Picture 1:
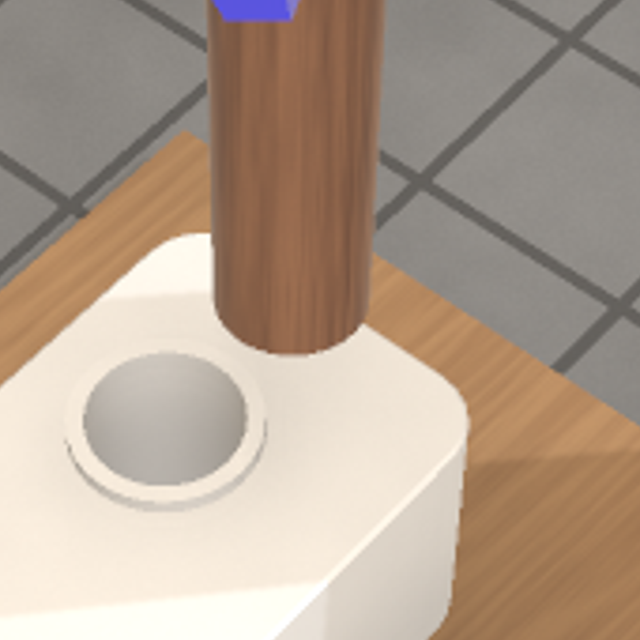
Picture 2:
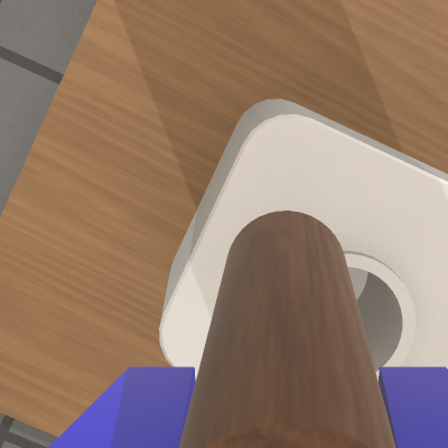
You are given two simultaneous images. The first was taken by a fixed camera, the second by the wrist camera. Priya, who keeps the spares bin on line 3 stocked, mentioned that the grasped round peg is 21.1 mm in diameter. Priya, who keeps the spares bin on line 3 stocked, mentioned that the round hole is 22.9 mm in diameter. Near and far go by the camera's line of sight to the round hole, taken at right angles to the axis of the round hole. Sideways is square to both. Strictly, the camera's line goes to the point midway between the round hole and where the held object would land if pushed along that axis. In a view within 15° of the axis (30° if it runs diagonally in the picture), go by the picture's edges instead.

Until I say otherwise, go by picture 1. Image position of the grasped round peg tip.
[291, 296]

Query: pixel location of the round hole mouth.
[165, 418]

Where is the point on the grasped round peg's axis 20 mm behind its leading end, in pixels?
[293, 185]

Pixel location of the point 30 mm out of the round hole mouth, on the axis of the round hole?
[153, 276]

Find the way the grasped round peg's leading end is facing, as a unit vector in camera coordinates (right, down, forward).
[-0.01, 0.51, 0.86]

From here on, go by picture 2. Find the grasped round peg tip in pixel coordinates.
[286, 269]

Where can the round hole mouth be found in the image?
[344, 324]

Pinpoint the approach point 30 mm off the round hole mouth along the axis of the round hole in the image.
[367, 378]

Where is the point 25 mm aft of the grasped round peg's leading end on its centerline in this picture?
[286, 309]

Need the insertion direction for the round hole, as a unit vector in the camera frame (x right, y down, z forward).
[-0.04, -0.11, 0.99]

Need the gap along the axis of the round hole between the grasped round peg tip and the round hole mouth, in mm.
16.0

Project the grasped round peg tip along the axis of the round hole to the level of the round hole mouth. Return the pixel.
[280, 250]

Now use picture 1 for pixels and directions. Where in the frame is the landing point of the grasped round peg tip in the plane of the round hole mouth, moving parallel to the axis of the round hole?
[292, 370]

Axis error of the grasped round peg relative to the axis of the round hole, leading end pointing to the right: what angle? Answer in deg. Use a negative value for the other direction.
-1.1

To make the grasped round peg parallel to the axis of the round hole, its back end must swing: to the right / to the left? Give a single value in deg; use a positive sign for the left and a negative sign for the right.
1.1

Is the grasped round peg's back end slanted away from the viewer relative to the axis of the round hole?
Yes

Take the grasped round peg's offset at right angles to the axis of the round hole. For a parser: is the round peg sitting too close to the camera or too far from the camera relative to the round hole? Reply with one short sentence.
It is too far from the camera.

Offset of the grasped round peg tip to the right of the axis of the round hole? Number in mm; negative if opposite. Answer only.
17.9

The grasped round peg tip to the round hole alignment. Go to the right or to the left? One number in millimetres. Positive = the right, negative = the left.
-17.9

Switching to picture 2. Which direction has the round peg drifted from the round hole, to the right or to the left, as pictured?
It has drifted to the left.

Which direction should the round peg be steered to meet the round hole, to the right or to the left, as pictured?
It should be steered to the right.
